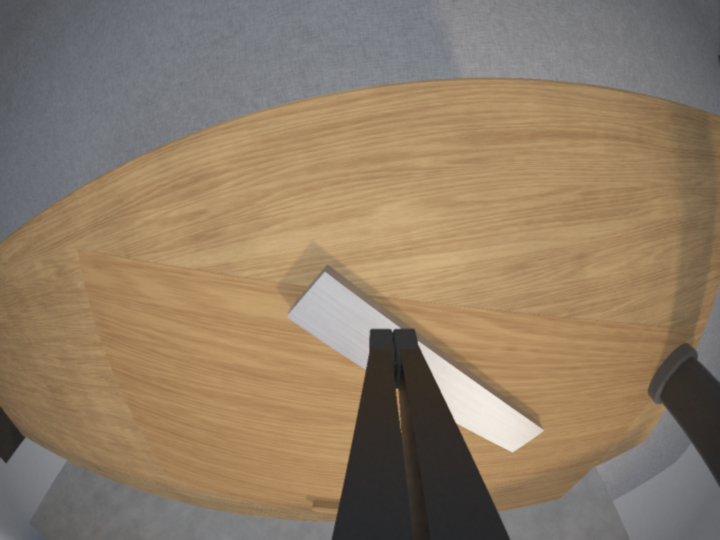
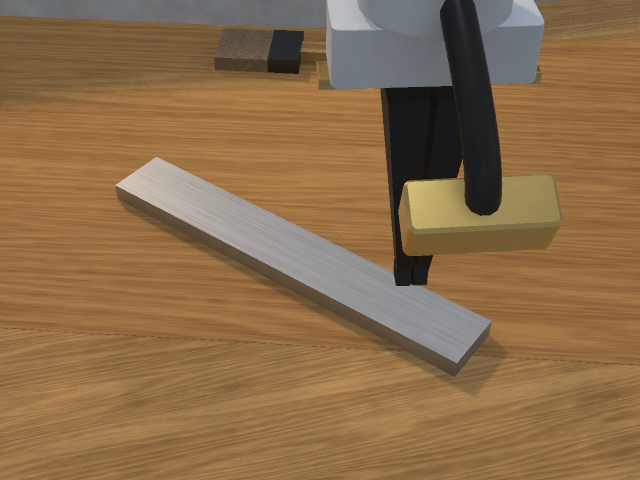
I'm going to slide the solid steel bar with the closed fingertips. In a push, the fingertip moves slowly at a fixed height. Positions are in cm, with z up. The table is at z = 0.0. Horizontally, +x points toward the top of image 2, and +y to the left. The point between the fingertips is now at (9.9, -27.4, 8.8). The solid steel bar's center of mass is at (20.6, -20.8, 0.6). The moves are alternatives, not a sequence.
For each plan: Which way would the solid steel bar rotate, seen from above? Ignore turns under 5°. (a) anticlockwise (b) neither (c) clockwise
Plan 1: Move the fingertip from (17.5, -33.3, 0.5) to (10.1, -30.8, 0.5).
c
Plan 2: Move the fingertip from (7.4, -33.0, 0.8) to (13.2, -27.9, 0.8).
b
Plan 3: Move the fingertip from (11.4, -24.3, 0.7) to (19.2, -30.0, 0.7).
a
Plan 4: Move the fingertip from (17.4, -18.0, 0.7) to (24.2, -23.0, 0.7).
c
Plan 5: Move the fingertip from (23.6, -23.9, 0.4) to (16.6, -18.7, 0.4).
c
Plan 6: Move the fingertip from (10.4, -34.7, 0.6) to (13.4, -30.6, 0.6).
b
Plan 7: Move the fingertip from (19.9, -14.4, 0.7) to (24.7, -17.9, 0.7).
c
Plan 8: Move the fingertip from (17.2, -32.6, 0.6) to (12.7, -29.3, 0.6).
c
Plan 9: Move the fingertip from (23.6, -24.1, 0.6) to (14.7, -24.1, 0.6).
c
